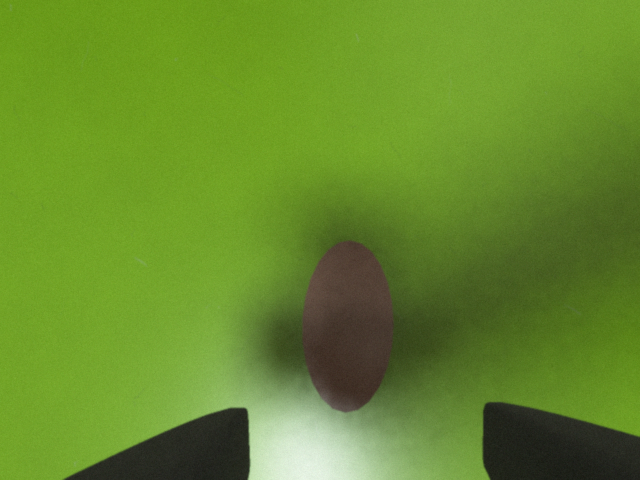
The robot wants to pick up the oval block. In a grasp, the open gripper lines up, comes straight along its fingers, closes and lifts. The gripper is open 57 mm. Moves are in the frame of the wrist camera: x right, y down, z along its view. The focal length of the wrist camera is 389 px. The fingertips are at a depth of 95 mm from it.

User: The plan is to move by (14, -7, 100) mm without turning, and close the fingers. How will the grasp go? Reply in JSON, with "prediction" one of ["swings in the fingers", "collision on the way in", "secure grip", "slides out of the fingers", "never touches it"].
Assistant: {"prediction": "collision on the way in"}

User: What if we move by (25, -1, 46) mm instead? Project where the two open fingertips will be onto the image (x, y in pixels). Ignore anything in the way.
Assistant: (341, 372) and (498, 368)

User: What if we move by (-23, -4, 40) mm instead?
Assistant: (202, 369) and (366, 366)
